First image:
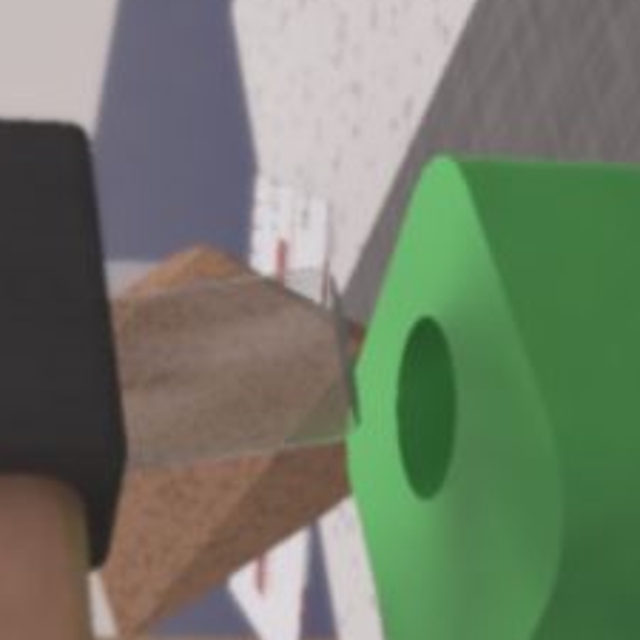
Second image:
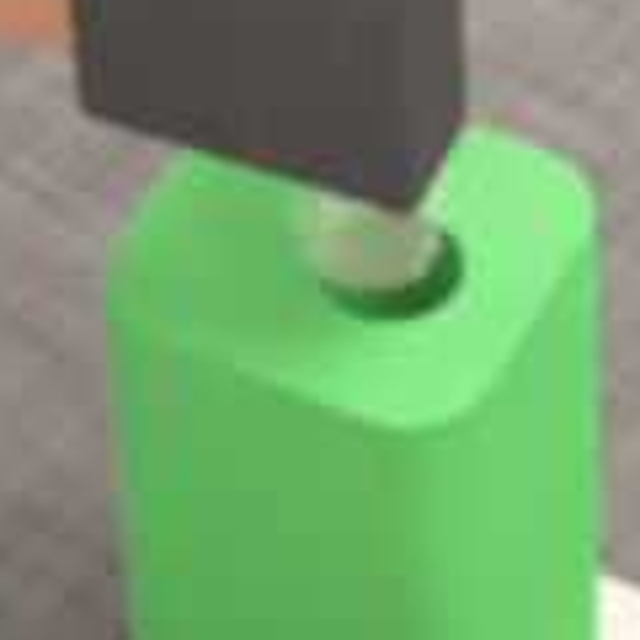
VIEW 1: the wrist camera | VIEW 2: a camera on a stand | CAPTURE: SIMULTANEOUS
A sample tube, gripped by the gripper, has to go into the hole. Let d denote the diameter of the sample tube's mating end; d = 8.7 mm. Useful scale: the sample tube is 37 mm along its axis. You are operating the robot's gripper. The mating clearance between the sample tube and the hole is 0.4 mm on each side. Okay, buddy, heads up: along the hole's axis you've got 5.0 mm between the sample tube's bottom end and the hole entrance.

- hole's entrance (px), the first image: (424, 407)
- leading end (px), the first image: (344, 349)
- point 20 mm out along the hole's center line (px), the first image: (39, 394)
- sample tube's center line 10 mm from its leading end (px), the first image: (146, 381)
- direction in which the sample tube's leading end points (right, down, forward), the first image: [0.98, -0.17, -0.09]
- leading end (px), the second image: (364, 252)
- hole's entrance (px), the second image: (390, 265)
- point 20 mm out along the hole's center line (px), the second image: (379, 34)
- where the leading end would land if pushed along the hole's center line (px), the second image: (367, 308)
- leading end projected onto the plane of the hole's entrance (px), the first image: (441, 353)
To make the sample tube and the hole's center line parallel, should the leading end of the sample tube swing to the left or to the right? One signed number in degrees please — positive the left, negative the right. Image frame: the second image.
-7.1
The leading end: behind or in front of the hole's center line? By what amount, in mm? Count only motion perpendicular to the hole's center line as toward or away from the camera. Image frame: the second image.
3.4 mm in front
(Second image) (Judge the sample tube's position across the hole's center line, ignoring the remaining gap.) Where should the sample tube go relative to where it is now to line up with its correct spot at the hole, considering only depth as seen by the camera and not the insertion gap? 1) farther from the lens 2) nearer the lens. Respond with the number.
1
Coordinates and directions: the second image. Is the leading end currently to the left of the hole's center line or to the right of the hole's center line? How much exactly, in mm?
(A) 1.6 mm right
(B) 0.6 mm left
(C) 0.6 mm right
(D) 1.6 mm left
D
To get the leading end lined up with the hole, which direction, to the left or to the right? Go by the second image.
right
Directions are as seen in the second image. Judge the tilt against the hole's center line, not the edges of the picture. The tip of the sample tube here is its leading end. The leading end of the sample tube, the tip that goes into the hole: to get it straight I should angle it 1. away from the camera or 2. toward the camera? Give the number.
1
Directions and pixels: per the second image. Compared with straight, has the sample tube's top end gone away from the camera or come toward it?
Away
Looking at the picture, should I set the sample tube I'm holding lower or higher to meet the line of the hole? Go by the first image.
lower
